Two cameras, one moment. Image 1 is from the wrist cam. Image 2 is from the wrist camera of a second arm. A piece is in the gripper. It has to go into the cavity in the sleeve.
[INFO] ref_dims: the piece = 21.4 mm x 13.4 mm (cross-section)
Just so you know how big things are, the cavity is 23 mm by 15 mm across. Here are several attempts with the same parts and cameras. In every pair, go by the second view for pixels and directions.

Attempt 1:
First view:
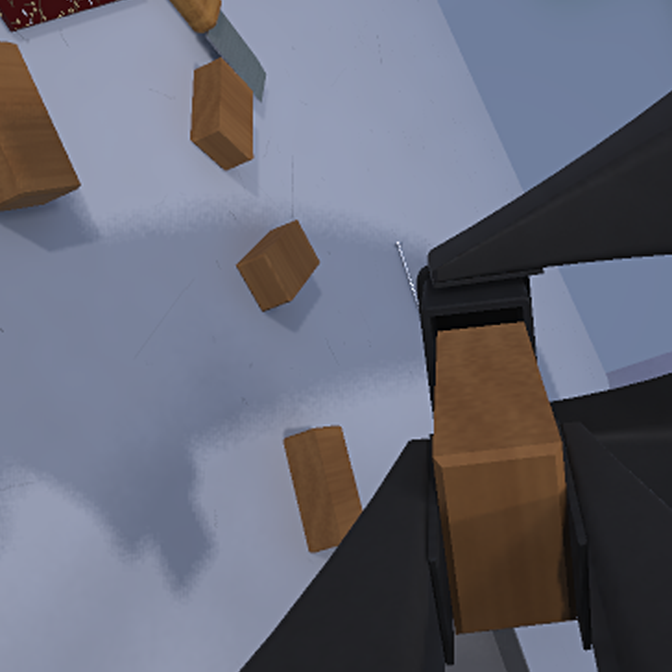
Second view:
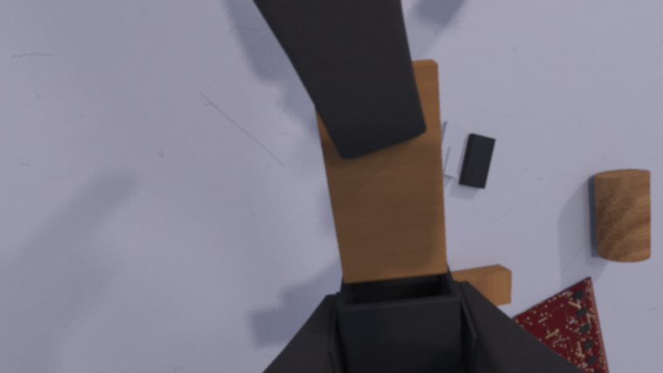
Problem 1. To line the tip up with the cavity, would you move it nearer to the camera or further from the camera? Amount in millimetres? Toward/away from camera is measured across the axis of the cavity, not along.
further, 0.4 mm

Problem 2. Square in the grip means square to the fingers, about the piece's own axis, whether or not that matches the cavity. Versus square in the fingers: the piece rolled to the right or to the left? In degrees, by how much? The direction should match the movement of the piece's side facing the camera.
right, 0.1°

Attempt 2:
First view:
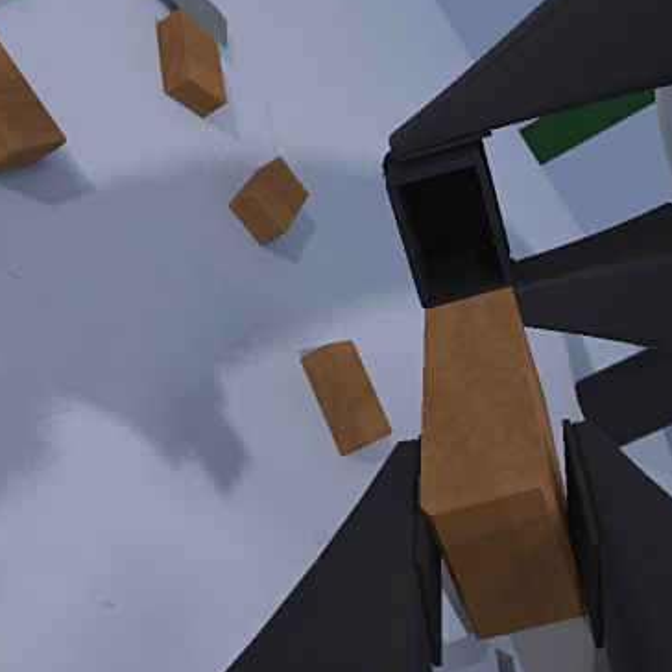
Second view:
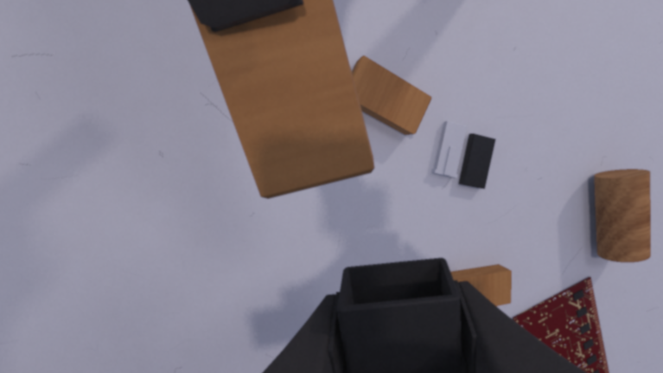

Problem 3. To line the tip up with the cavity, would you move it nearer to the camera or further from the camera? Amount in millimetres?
further, 0.3 mm

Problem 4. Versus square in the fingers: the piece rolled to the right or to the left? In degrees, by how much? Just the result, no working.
right, 10.4°

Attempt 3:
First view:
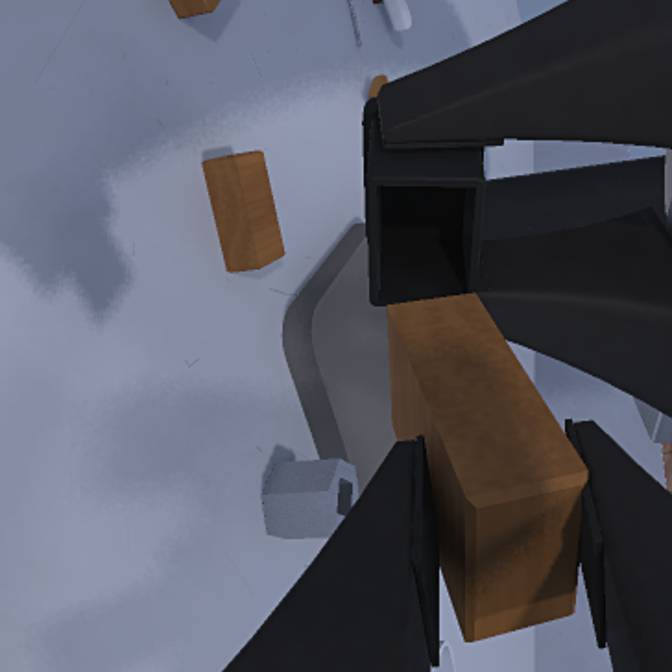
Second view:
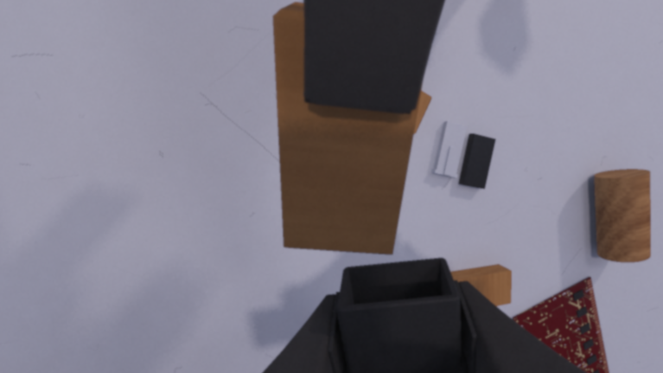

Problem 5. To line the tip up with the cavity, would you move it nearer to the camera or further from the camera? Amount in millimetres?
further, 0.2 mm

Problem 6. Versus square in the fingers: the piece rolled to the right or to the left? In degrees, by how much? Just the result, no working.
left, 6.3°

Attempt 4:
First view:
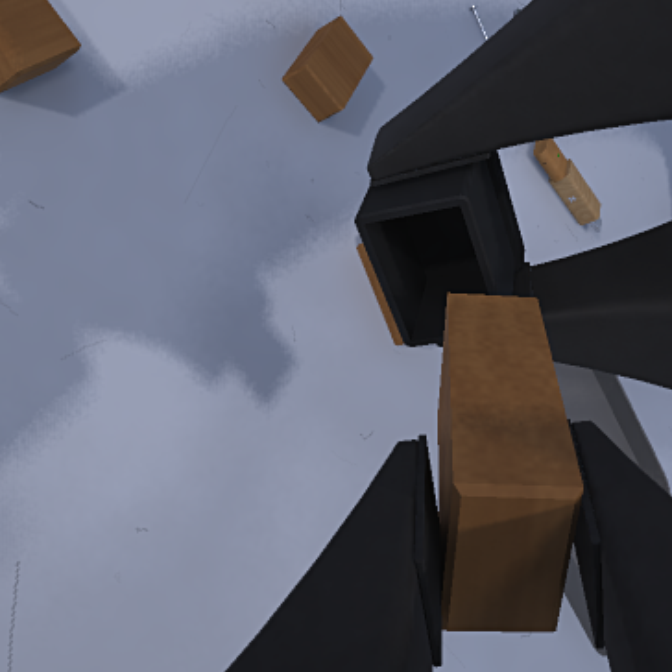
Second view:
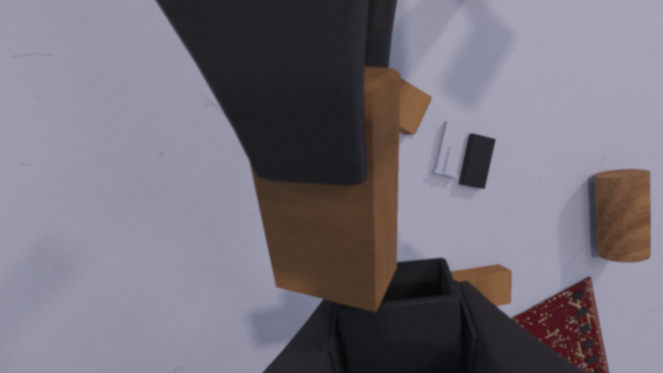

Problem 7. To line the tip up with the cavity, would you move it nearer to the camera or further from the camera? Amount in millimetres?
further, 4.4 mm

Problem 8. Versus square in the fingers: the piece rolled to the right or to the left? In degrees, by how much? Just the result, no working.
left, 10.6°

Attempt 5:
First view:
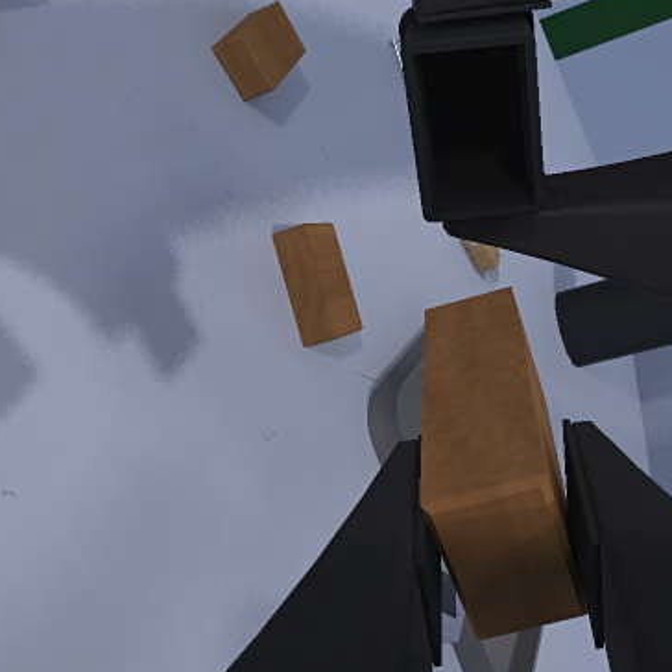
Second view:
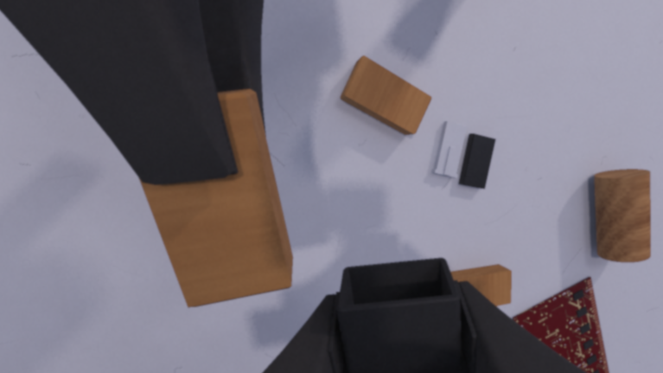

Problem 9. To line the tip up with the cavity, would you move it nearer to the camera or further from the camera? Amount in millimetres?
nearer, 9.9 mm

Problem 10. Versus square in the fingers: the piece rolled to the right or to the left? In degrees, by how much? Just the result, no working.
right, 10.3°
